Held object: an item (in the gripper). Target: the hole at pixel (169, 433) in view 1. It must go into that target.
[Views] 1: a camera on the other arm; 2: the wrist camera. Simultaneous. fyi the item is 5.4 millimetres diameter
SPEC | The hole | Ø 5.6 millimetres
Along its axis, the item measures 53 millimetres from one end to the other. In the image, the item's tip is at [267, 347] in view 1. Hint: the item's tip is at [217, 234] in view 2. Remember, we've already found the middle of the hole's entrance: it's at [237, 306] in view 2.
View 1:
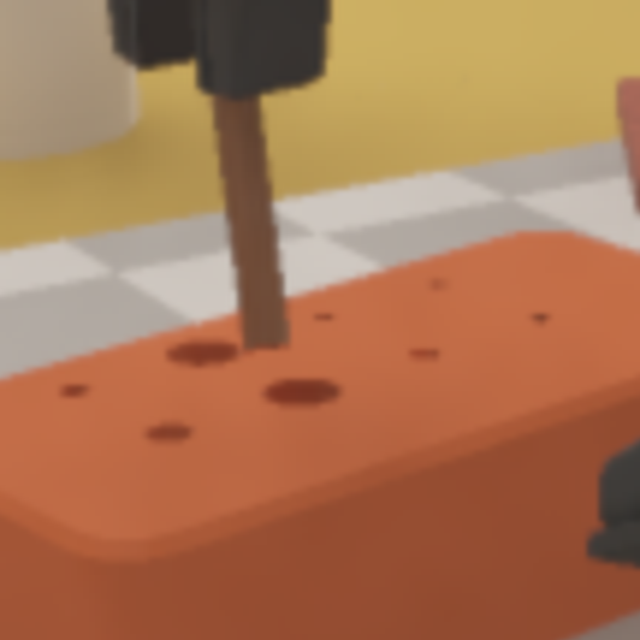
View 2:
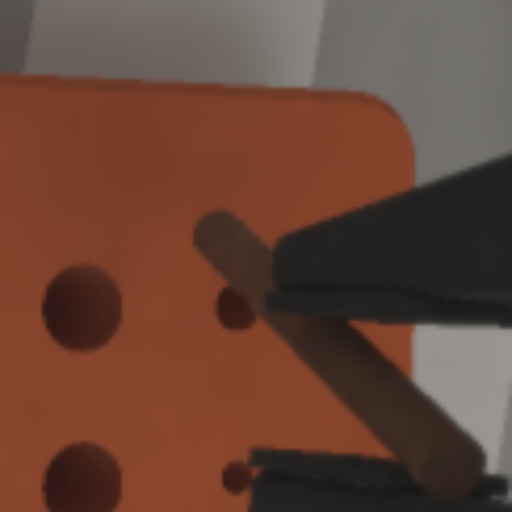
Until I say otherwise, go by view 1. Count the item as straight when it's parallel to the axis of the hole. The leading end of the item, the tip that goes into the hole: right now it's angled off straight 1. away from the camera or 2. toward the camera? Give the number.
2
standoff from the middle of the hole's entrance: 10 mm
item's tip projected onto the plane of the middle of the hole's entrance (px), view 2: [171, 236]
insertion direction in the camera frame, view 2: [-0.41, -0.06, 0.91]

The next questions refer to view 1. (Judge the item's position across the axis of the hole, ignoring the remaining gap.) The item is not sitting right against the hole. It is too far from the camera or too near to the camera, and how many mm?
Too near to the camera, by 1 mm.

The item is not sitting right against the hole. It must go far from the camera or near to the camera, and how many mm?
Far from the camera, by 1 mm.
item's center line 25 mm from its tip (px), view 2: [310, 326]
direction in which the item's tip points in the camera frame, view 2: [-0.24, -0.42, 0.88]
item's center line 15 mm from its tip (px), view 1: [249, 206]
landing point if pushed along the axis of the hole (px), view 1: [270, 432]
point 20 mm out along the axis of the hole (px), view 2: [342, 309]
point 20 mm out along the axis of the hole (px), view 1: [159, 254]

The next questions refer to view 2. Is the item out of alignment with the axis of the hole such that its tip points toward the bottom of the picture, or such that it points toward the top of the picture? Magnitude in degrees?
21 deg up

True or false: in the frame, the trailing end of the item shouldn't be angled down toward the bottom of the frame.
True
